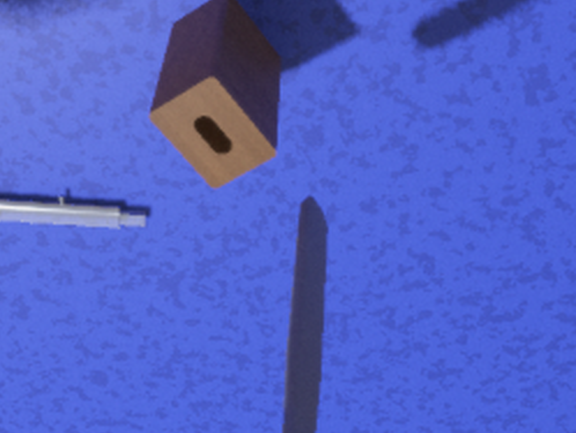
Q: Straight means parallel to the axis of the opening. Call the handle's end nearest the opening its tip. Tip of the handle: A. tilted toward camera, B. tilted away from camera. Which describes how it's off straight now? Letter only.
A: B
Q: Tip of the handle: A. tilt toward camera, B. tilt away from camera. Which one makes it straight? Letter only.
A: A
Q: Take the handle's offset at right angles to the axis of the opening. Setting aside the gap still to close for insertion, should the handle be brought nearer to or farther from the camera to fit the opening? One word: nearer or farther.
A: nearer
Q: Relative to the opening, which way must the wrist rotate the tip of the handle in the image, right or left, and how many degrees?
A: Left, 3 degrees
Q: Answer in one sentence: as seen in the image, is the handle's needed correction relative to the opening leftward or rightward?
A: Its needed correction is leftward.
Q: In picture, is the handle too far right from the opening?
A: Yes
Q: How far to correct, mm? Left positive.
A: 20.7 mm
